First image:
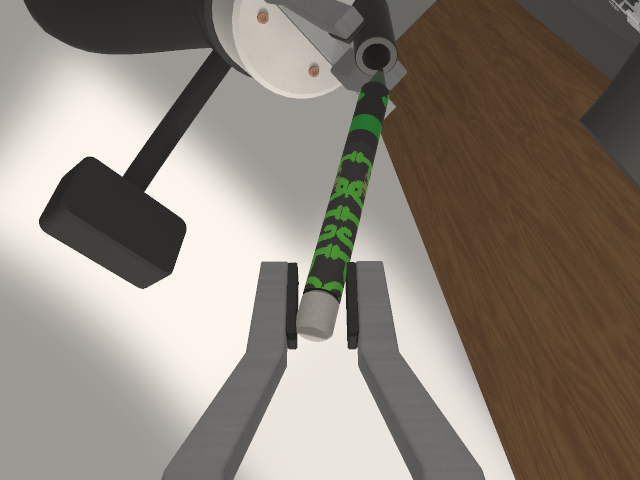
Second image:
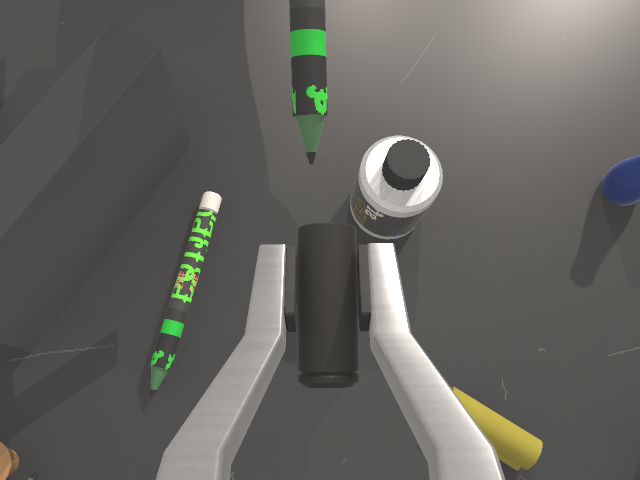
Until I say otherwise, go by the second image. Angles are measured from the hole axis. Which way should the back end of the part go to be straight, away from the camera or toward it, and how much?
Away from the camera, 17 degrees.

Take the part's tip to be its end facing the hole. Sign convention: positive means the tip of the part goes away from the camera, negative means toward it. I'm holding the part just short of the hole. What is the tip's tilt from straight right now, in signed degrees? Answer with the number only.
17

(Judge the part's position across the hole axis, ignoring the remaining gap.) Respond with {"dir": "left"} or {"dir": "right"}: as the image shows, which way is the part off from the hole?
{"dir": "left"}

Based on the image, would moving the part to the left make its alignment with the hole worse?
Yes

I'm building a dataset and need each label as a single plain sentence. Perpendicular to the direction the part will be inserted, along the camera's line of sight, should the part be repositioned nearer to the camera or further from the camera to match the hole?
It should be repositioned nearer to the camera.

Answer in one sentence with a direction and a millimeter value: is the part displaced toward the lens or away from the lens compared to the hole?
It is displaced 3.3 mm away from the lens.
